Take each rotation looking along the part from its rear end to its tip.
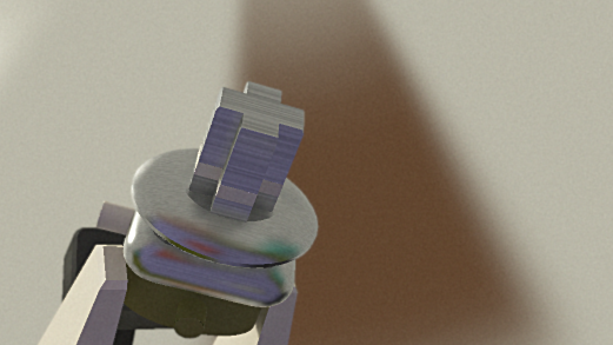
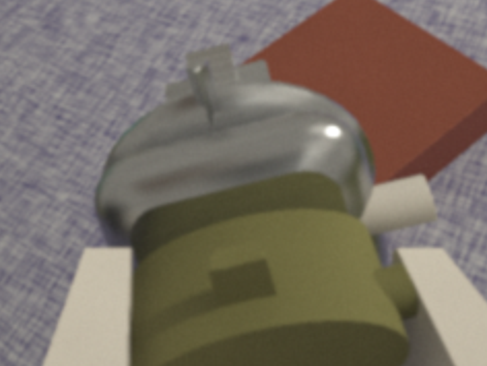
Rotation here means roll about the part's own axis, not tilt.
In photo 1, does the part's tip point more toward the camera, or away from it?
Toward

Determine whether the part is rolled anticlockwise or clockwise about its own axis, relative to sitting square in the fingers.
Anticlockwise

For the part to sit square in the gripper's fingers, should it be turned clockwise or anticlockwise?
Clockwise
